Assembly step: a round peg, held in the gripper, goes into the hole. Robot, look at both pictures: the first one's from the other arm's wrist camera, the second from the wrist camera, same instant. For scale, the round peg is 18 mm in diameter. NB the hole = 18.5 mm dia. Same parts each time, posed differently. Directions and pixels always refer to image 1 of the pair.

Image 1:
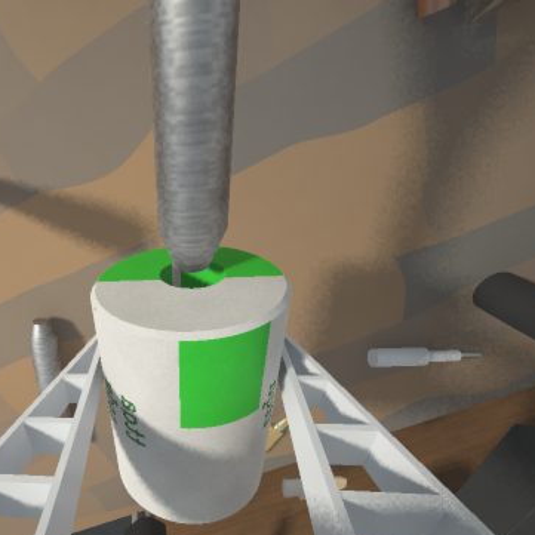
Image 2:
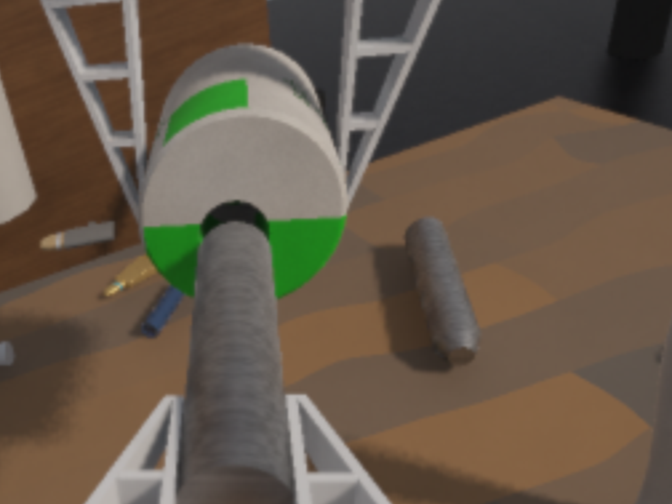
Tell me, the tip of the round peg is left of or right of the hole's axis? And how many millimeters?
0 mm
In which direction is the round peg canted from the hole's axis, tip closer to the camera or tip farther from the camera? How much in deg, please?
0°

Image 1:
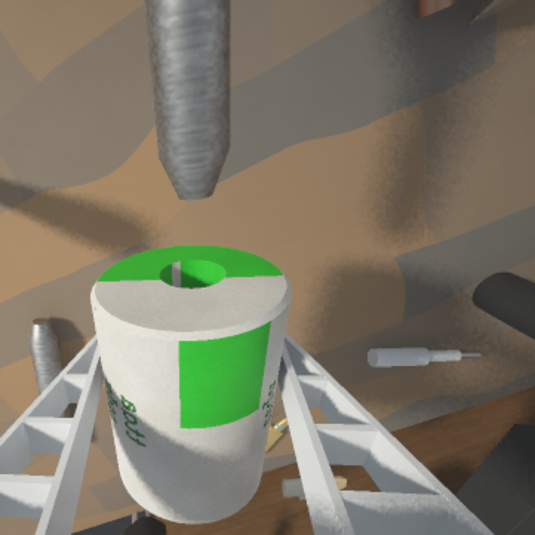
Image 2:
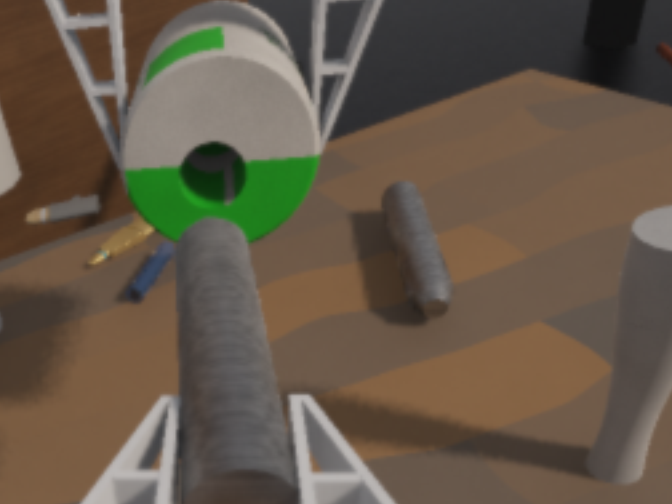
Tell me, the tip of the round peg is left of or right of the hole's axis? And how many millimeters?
right, 1 mm
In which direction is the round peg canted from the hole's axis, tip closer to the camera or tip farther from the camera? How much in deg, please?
closer, 1°

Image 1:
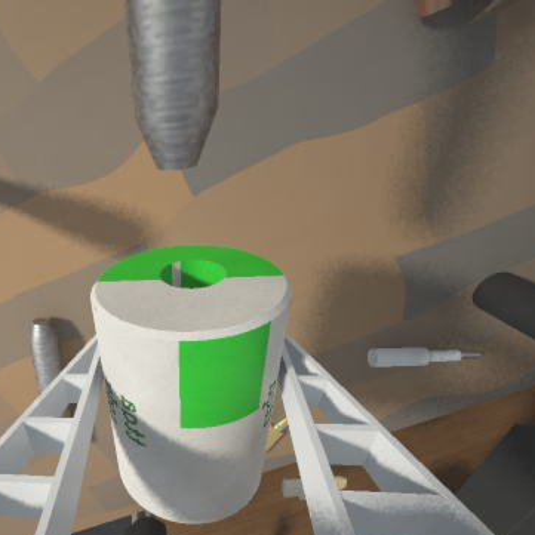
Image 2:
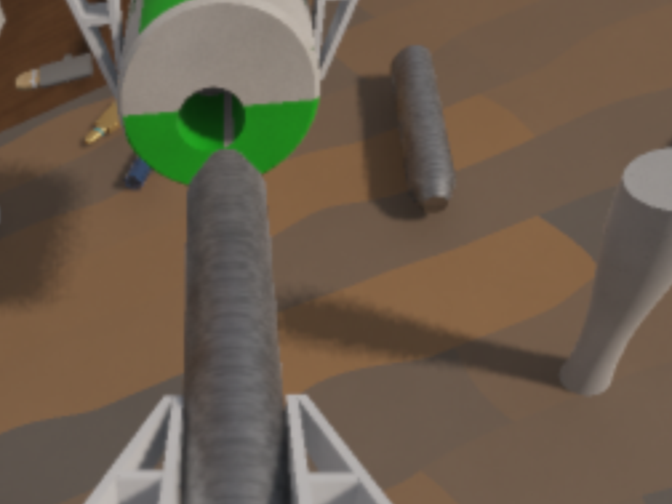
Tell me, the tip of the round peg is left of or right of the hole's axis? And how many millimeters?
left, 4 mm
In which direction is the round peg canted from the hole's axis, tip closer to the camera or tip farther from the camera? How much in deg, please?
closer, 1°

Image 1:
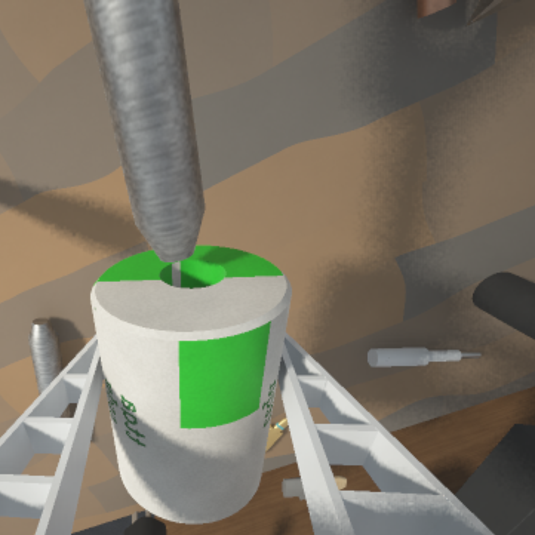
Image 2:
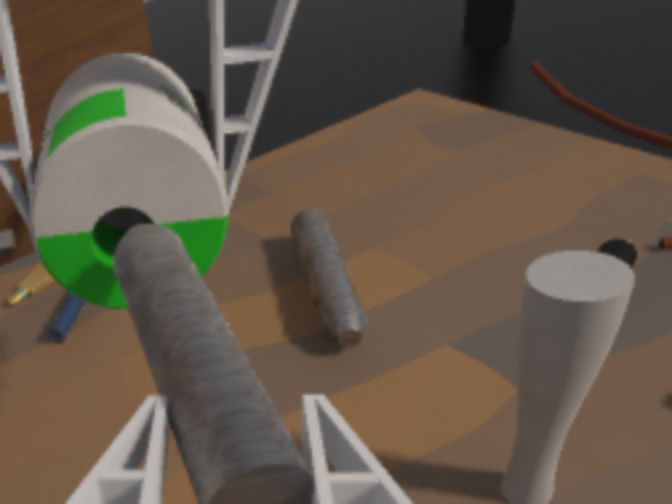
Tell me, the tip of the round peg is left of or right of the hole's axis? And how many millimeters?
left, 4 mm
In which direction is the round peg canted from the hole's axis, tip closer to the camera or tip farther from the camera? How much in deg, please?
closer, 1°

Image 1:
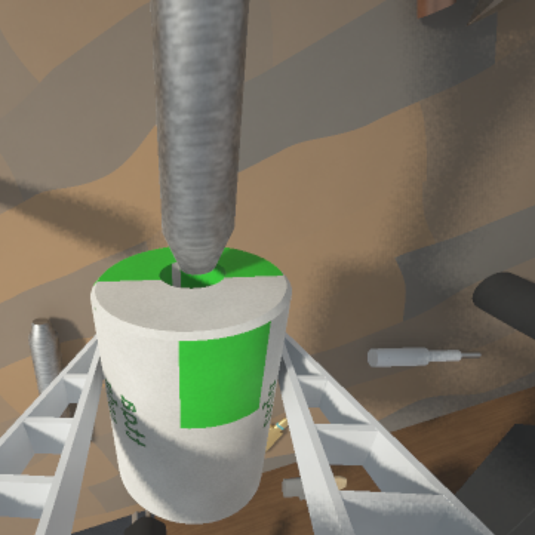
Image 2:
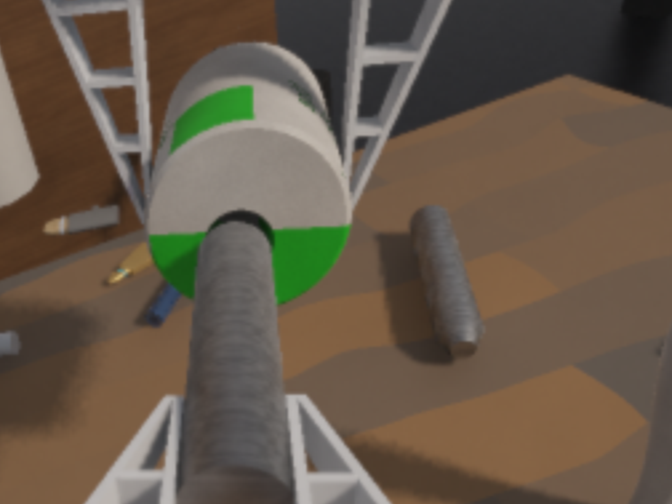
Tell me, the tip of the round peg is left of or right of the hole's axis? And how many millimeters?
right, 1 mm
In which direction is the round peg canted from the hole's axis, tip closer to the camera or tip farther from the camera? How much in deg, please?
farther, 3°

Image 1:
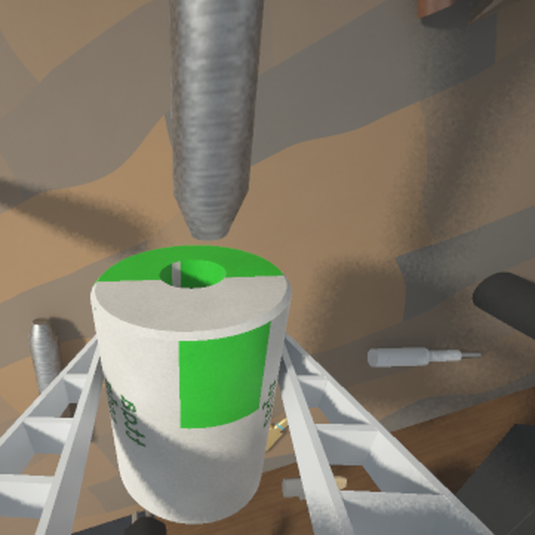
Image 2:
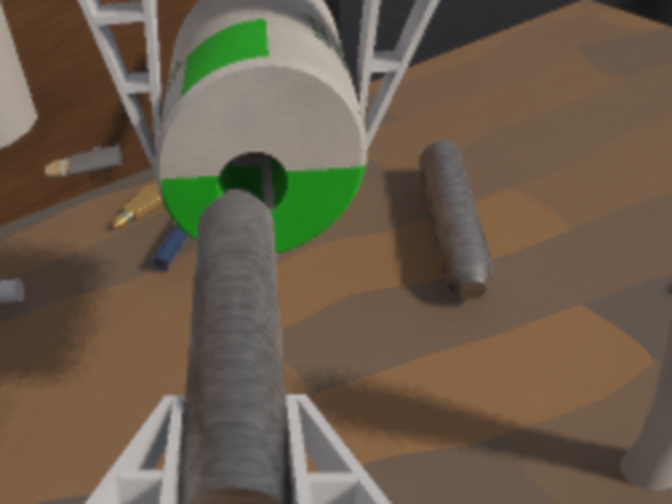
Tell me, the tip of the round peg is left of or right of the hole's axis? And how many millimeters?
right, 4 mm
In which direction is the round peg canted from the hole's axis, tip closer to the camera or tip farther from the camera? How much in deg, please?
0°
